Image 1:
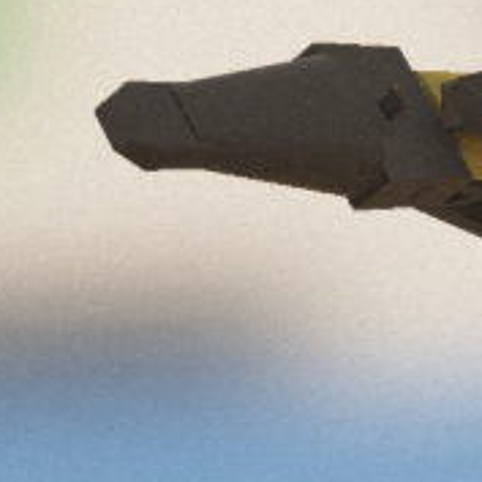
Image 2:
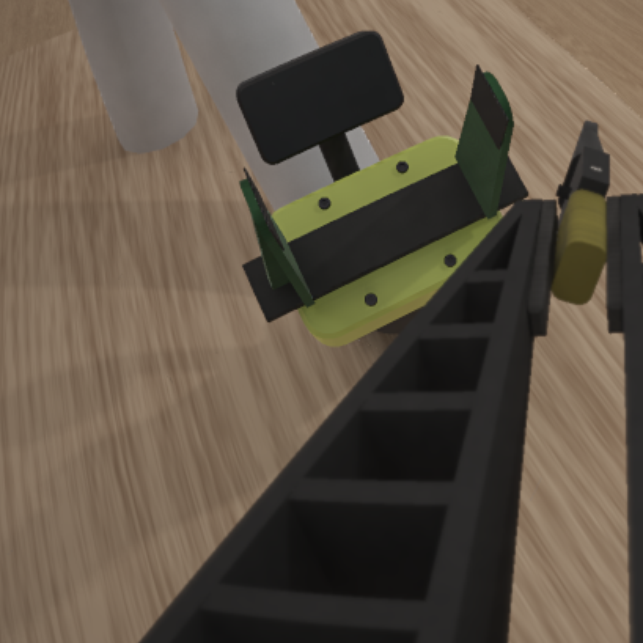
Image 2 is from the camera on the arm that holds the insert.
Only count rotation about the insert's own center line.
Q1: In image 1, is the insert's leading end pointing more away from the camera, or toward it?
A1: toward
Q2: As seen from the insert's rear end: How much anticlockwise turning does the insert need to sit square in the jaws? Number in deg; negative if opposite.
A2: 22
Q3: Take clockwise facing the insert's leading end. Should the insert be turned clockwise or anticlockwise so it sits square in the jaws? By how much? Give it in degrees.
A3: clockwise, 22 degrees
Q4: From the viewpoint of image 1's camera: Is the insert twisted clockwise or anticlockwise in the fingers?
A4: anticlockwise
